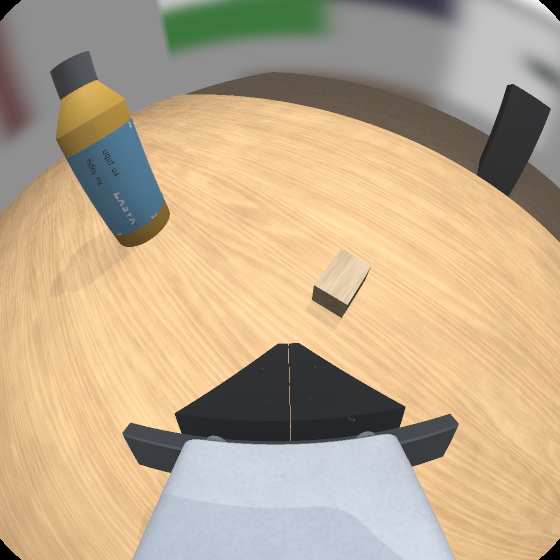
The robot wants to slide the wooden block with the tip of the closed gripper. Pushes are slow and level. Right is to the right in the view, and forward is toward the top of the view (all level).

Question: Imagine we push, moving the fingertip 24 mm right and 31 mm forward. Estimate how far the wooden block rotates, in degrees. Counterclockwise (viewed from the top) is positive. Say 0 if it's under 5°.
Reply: 0

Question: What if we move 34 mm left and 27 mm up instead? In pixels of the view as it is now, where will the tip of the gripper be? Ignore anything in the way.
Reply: (202, 336)

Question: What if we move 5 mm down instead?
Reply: (288, 358)

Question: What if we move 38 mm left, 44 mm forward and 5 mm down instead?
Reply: (223, 284)
